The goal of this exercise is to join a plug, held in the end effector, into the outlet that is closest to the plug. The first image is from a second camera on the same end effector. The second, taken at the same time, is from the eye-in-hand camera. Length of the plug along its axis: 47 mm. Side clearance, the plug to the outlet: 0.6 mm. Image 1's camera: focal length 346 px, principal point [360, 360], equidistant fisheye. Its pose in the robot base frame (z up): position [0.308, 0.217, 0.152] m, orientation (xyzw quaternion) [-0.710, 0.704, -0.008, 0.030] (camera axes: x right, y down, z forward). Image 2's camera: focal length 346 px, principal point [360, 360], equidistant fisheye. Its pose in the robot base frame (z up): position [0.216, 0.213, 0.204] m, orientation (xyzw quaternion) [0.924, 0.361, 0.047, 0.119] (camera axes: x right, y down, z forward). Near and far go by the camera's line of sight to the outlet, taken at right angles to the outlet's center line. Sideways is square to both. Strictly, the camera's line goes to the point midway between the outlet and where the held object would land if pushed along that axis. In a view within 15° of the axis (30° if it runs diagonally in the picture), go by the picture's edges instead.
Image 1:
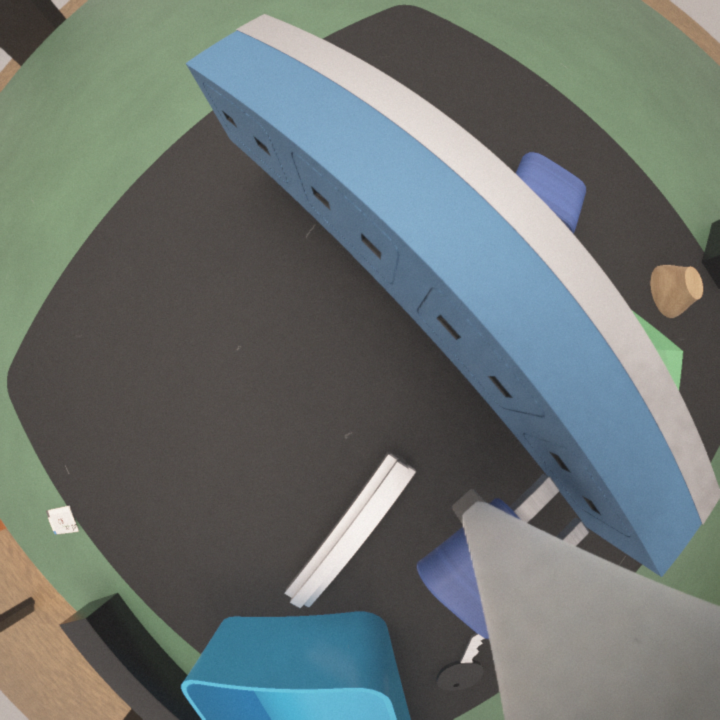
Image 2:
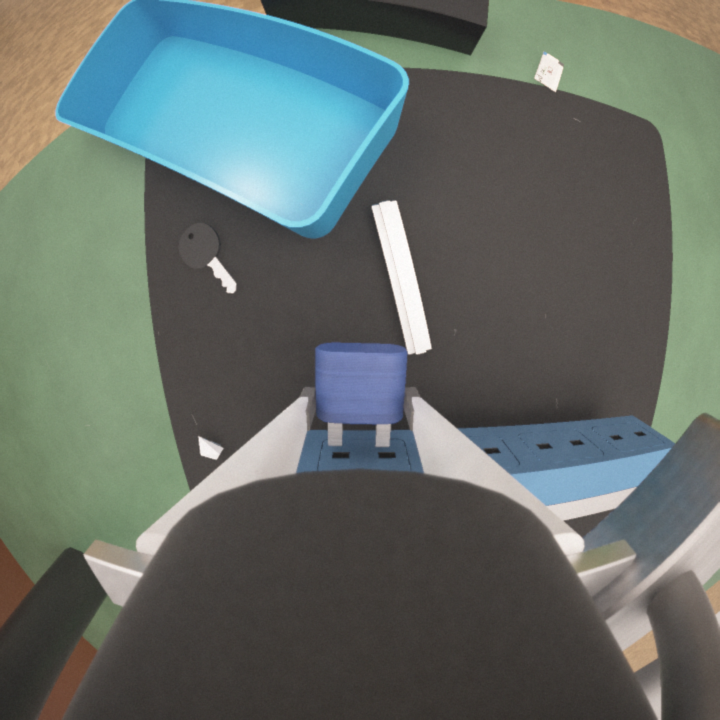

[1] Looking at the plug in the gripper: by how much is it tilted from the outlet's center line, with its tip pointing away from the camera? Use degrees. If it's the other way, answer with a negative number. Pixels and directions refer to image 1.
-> 2.0

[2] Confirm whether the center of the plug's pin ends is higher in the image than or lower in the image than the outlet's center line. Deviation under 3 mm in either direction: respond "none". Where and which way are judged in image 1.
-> none

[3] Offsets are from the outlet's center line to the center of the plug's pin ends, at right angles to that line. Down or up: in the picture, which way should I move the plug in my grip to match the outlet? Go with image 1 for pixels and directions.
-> up
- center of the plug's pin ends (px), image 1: [568, 503]
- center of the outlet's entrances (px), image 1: [576, 484]
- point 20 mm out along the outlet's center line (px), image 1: [531, 531]
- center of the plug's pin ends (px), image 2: [358, 444]
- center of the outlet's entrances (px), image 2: [363, 455]
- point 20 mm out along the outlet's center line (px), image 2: [364, 417]
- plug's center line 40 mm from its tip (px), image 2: [361, 363]
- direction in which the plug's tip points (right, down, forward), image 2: [-0.03, 0.96, 0.28]
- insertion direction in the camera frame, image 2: [0.00, 0.97, 0.25]
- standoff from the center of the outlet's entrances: 6 mm
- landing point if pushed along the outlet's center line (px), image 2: [358, 455]
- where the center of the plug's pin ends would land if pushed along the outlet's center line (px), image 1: [581, 490]
